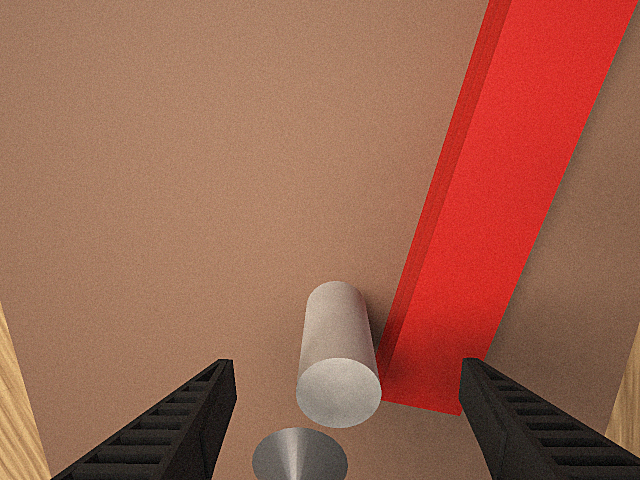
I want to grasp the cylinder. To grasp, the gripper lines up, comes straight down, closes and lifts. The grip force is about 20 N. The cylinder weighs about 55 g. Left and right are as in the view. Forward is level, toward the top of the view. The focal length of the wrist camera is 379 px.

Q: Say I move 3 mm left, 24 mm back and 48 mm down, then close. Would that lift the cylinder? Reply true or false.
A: true
